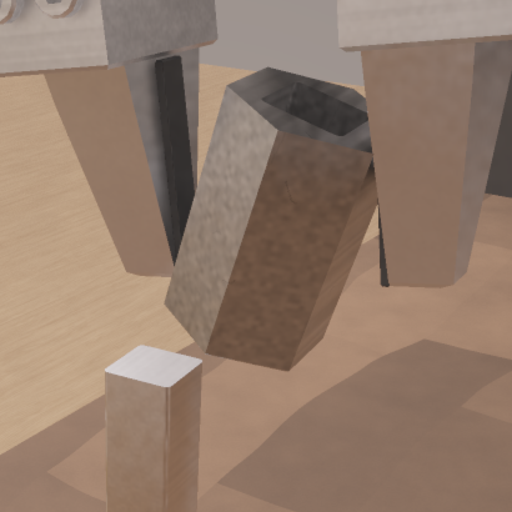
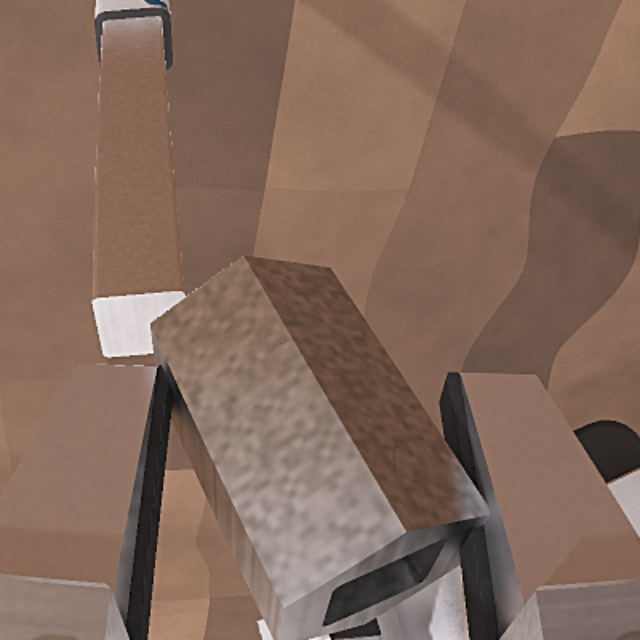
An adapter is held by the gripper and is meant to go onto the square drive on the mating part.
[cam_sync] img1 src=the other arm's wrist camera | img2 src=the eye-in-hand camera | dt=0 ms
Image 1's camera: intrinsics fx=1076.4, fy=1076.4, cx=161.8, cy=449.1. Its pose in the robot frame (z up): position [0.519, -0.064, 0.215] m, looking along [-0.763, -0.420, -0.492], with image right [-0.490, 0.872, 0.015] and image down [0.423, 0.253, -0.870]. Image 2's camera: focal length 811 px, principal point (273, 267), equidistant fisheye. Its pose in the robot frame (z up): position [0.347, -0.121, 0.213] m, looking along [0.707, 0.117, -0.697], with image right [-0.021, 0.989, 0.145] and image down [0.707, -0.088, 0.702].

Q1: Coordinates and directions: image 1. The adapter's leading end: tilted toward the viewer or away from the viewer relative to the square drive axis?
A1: away

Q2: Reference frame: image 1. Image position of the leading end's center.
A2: (243, 323)

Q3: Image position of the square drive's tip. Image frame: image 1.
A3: (154, 365)

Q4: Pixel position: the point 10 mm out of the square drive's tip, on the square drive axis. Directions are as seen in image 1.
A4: (154, 291)

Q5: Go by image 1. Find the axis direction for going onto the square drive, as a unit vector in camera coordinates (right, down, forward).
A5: [-0.02, 0.87, 0.49]

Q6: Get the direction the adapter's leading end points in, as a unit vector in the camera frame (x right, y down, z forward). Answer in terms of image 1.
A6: [-0.24, 0.75, 0.62]

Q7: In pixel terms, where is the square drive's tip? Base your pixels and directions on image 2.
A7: (142, 325)

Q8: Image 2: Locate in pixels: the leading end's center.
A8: (241, 327)

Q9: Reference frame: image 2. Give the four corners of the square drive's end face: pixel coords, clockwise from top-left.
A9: (91, 298), (184, 290), (190, 350), (103, 357)

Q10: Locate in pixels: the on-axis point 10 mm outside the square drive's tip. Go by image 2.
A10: (146, 402)

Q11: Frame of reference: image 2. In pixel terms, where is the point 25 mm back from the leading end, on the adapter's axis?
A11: (363, 550)

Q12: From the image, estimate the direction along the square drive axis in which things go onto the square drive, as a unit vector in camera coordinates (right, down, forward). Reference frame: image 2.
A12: [-0.15, -0.70, 0.70]

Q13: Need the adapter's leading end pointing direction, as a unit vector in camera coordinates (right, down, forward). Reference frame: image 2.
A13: [-0.41, -0.68, 0.61]

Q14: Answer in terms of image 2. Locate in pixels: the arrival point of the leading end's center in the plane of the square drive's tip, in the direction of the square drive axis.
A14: (234, 282)

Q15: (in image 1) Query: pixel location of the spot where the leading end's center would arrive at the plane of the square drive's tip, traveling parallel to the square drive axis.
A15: (240, 367)

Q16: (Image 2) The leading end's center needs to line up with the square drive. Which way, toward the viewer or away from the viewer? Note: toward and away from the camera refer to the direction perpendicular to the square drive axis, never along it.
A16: away

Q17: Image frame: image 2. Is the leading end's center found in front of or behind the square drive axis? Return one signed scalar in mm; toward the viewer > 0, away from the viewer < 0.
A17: +5.1
